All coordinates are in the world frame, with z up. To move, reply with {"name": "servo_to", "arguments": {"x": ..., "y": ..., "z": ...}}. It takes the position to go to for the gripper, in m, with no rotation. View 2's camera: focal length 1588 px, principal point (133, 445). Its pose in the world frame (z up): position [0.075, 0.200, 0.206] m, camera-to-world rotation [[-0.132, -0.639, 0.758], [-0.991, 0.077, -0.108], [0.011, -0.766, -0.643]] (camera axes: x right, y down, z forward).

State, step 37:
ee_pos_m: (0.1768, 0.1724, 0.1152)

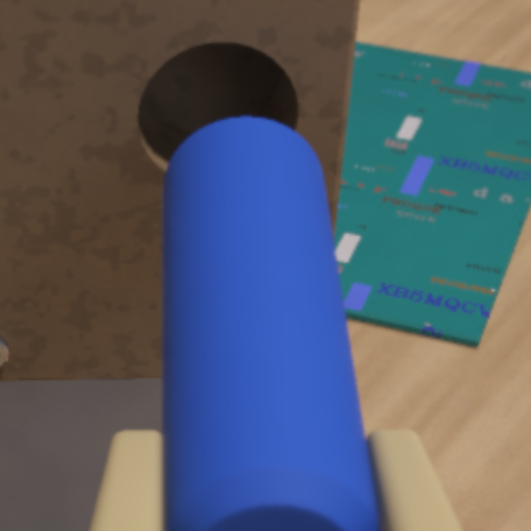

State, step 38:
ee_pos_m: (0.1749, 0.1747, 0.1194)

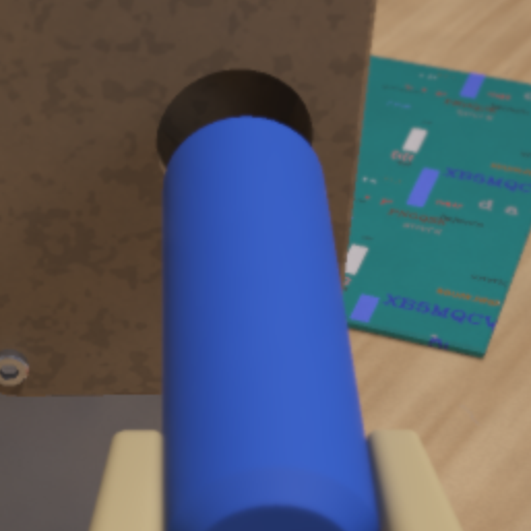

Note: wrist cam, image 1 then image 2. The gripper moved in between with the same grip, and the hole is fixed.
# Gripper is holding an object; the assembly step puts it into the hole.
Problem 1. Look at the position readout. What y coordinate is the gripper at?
0.1747
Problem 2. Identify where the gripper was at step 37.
(0.1768, 0.1724, 0.1152)
